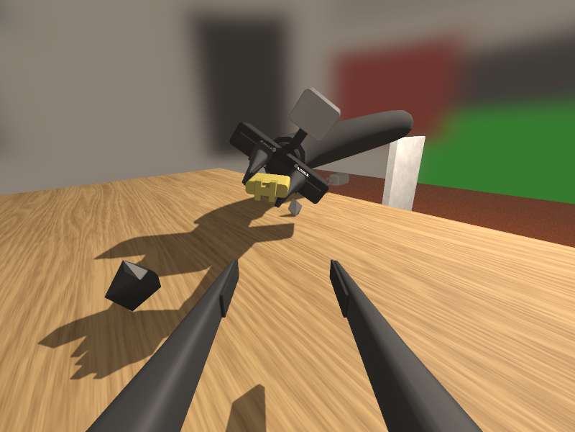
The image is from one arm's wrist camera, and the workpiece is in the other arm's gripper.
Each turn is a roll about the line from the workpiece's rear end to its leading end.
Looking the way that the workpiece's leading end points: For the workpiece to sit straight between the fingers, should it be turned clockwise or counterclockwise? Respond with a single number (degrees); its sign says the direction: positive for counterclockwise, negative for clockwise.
30
